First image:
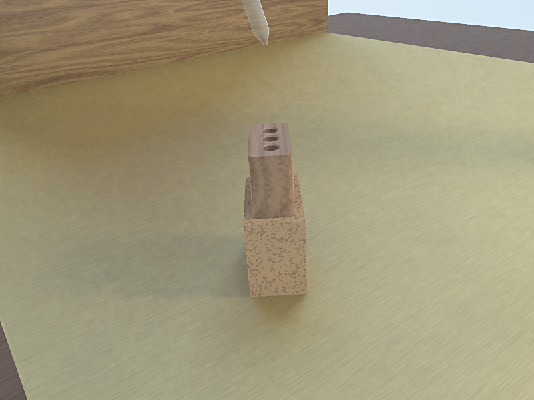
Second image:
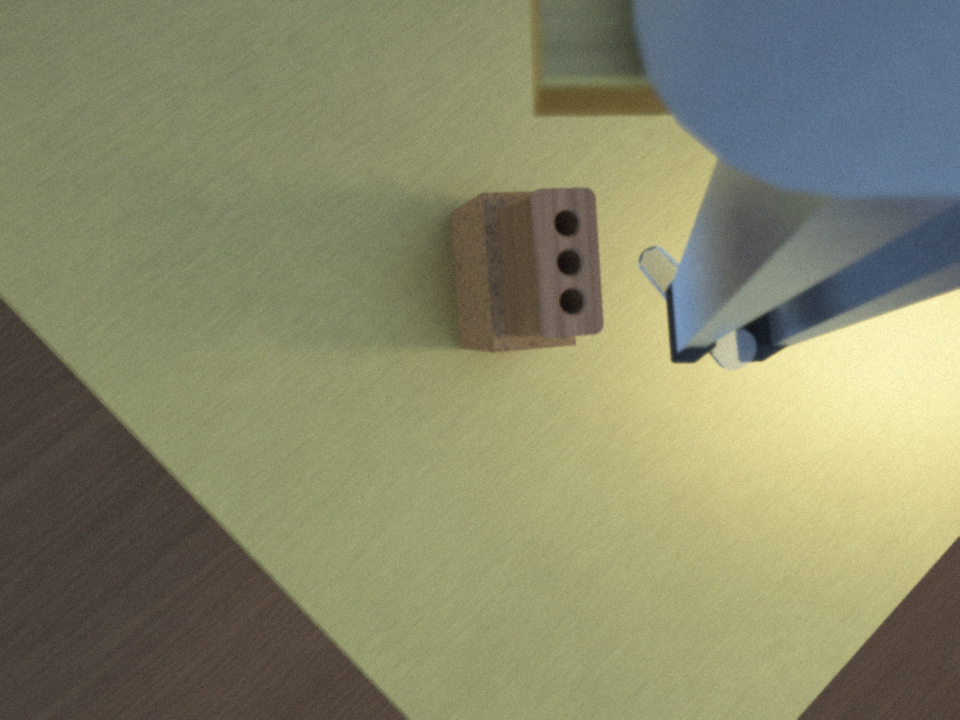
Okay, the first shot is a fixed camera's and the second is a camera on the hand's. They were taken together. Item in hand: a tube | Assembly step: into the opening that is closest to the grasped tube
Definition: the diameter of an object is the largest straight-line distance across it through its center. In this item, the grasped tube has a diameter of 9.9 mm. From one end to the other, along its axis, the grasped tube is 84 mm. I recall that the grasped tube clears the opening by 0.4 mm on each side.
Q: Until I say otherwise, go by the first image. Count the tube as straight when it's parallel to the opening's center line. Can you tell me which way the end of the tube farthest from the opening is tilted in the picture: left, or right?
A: Left
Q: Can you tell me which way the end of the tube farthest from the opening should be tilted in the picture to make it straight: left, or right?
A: Right
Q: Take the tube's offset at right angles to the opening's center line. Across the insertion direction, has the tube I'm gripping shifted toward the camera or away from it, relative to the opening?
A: It has shifted toward the camera.
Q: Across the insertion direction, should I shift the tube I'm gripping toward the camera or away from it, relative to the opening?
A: I should shift it away from the camera.
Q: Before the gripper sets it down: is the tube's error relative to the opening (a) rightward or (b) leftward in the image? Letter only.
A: a
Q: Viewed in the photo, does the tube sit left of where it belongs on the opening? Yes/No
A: No
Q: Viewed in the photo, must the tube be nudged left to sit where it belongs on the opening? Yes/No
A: Yes
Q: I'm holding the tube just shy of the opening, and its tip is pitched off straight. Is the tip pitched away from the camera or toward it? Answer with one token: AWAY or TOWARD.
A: AWAY
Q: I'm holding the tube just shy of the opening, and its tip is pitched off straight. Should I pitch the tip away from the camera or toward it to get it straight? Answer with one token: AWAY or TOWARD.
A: TOWARD
